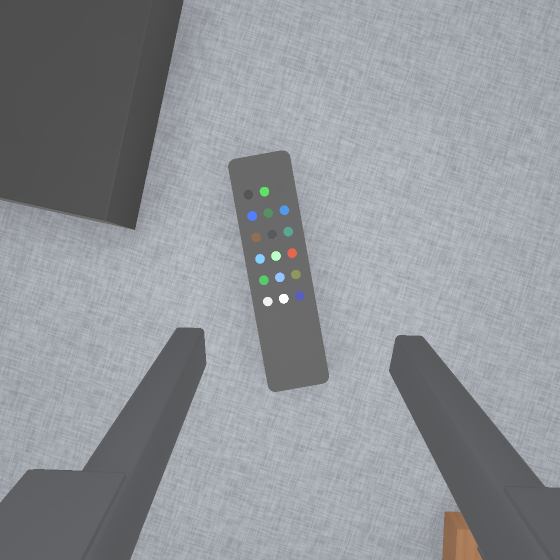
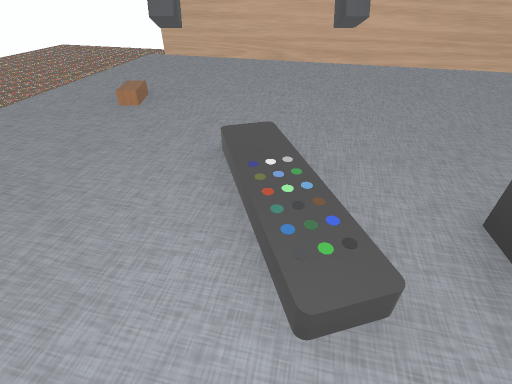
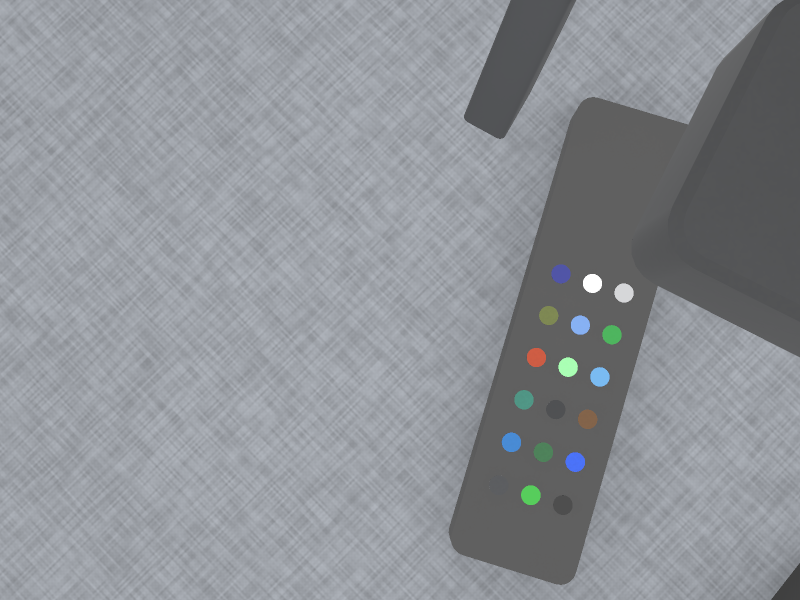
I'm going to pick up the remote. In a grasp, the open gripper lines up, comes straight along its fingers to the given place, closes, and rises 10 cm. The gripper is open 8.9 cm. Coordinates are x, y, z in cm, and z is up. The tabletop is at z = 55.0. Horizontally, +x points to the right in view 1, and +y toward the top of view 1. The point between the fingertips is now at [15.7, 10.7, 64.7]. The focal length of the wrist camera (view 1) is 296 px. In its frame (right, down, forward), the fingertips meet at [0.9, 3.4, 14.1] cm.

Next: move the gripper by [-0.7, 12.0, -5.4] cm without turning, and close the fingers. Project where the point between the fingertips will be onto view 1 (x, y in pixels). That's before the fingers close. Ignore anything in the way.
[283, 147]

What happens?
The fingers miss it, and close on air.

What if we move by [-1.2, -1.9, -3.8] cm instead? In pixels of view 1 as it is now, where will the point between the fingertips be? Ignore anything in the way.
[275, 366]

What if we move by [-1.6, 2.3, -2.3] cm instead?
[268, 298]

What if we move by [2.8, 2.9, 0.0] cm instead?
[358, 289]

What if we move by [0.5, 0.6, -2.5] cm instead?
[305, 329]
